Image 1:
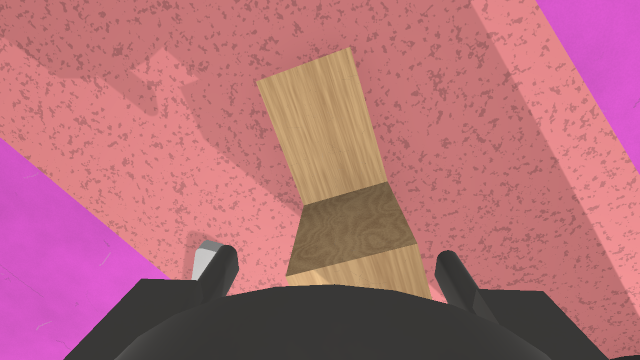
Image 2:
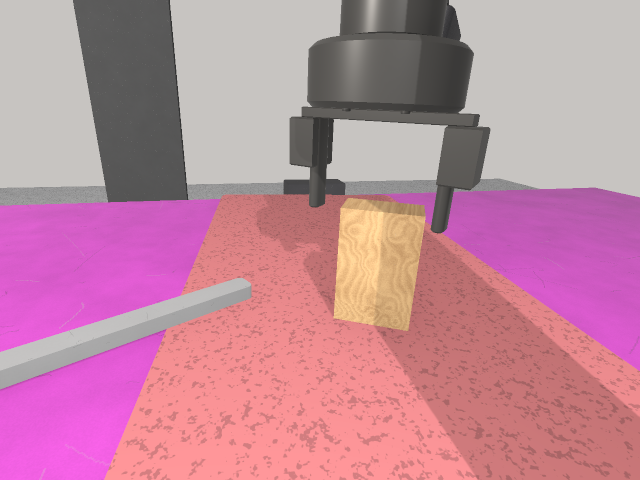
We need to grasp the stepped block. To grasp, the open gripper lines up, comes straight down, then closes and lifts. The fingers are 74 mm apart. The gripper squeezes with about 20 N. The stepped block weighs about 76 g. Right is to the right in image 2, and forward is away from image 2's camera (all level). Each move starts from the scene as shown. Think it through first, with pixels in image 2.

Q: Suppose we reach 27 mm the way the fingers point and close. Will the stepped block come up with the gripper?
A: Open fingertips: [319, 243] and [425, 271]
Their height above the table: 37 mm
Way in: clear.
The fingers overlap it by 36 mm from their tips.
Width at the pads: 50 mm
Once gripped, the pads press on it about 5° from head-on.
Weight: about 76 g
Center of mass: [378, 267], 8 mm horizontally from the middle of where it's gripped
The pads can hold that.
Answer: Yes

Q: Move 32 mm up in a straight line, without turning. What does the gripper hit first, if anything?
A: Path of the gripper's tip: [372, 216] to [377, 164]
Height above the table: 64 mm to 96 mm
Nothing is in the way.
Answer: Nothing

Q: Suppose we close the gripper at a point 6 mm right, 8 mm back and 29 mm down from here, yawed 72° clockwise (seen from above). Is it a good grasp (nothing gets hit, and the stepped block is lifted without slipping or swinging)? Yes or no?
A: Open fingertips: [373, 292] and [384, 244]
Their height above the table: 35 mm
Way in: clear.
The fingers overlap it by 38 mm from their tips.
Width at the pads: 25 mm
Once gripped, the pads press on it head-on.
Weight: about 76 g
Center of mass: [378, 267], 14 mm horizontally from the middle of where it's gripped
The pads can hold that.
Answer: Yes

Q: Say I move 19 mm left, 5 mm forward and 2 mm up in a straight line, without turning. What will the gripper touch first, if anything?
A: Path of the gripper's tip: [372, 216] to [340, 209]
Height above the table: 64 mm to 66 mm
After 4 mm, a finger hits the stepped block at [425, 214].
Answer: The stepped block

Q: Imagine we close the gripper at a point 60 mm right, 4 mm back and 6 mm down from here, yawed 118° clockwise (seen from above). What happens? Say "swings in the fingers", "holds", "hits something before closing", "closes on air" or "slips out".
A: Open fingertips: [426, 239] and [506, 224]
Their height above the table: 58 mm
Way in: a finger hits the stepped block at [416, 212].
Answer: hits something before closing

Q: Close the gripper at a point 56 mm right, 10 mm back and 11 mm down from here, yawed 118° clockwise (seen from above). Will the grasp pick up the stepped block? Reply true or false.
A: Open fingertips: [419, 251] and [502, 234]
Their height above the table: 53 mm
Way in: a finger hits the stepped block at [411, 215].
Answer: false
